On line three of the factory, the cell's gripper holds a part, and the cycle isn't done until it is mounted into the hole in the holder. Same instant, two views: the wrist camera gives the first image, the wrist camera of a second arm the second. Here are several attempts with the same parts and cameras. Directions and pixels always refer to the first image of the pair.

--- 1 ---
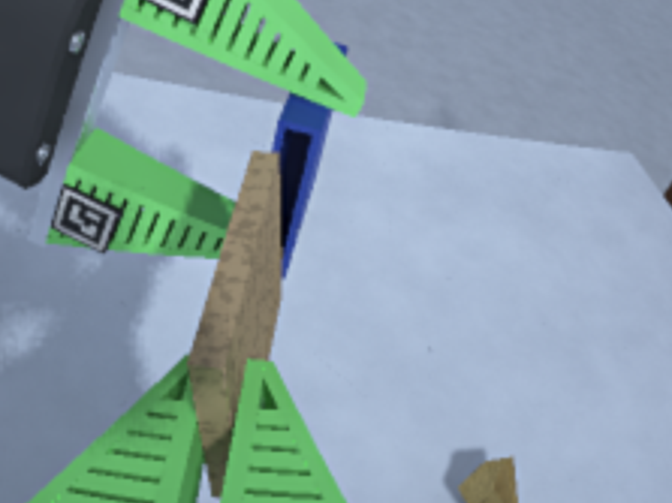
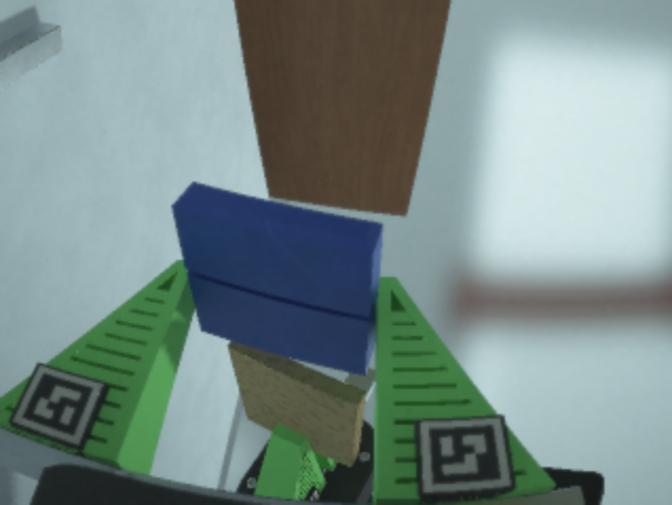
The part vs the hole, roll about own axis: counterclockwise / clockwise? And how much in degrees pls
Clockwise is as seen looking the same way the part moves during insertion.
Counterclockwise, 11°
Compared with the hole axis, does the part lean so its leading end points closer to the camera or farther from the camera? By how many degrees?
Closer, 2°

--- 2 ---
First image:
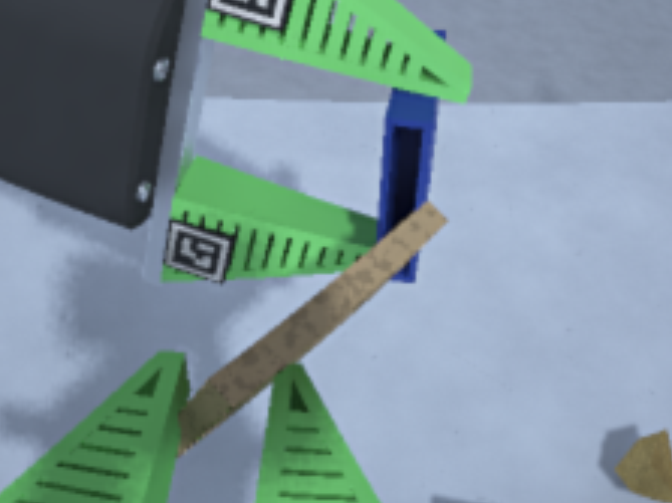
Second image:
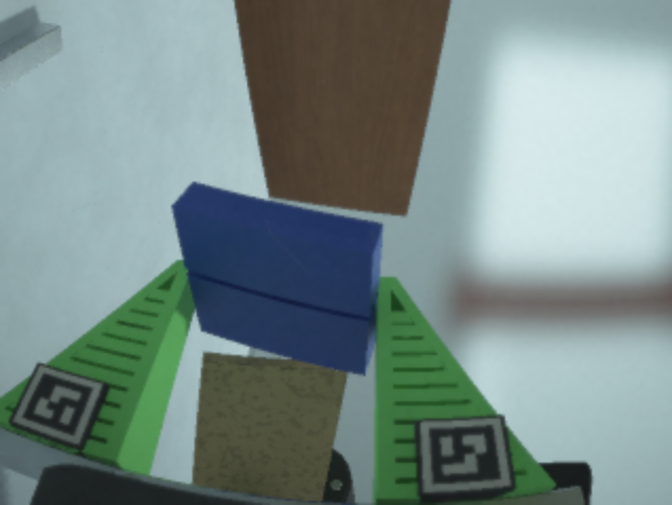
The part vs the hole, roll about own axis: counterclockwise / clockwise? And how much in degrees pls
Clockwise, 28°
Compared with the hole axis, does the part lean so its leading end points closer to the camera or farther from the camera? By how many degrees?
Closer, 4°

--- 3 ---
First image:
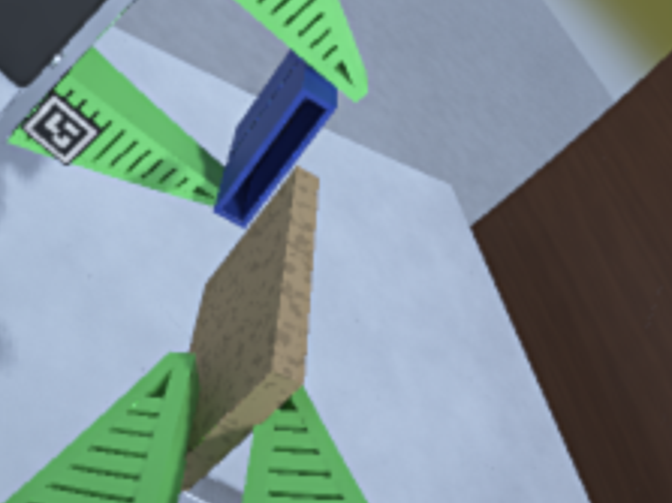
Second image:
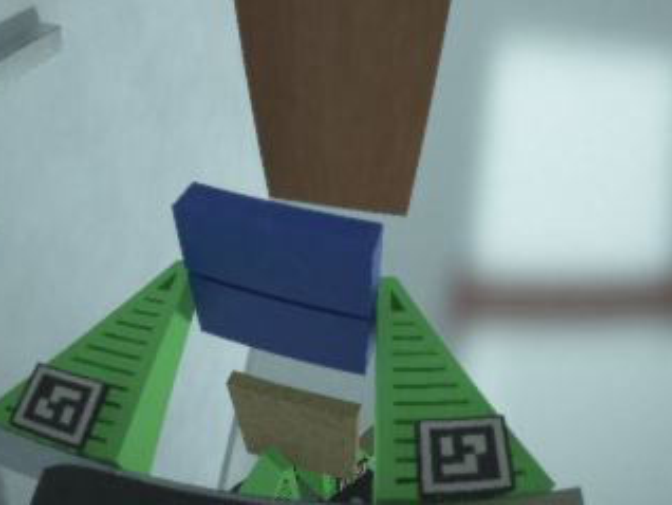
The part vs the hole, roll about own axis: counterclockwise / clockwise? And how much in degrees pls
0°
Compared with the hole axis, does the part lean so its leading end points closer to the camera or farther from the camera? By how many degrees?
0°
